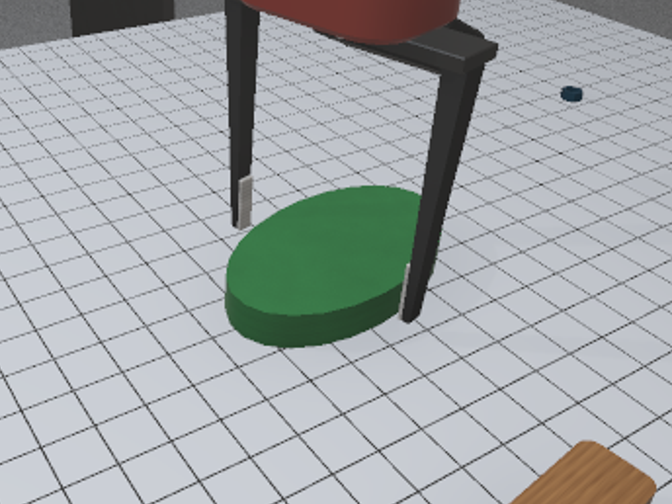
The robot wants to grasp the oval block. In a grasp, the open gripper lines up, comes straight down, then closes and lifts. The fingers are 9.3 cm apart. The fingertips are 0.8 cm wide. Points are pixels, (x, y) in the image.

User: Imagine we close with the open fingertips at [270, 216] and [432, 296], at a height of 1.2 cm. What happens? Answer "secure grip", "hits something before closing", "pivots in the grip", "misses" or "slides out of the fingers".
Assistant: secure grip
